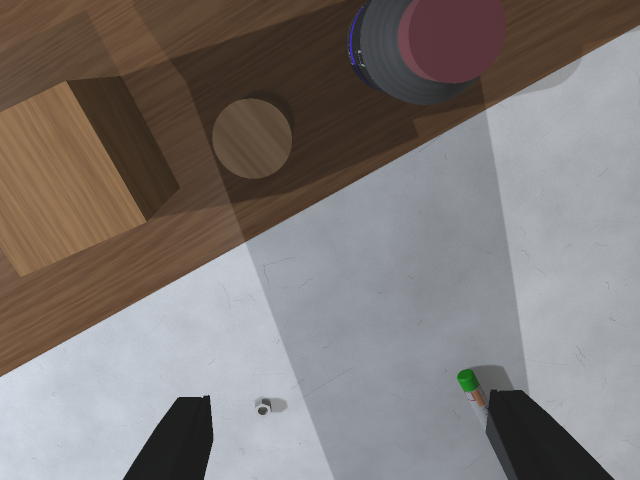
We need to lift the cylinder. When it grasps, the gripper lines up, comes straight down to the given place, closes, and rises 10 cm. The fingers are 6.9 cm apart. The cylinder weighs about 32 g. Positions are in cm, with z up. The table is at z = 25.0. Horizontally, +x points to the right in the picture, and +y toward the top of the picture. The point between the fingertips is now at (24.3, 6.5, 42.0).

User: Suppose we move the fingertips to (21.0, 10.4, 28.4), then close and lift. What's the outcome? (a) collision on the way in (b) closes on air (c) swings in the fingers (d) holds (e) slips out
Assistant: d

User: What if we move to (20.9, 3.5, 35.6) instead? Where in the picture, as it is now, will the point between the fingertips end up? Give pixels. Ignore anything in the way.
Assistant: (247, 372)

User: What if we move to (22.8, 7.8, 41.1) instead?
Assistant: (287, 350)

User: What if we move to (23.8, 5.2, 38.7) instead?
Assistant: (323, 379)
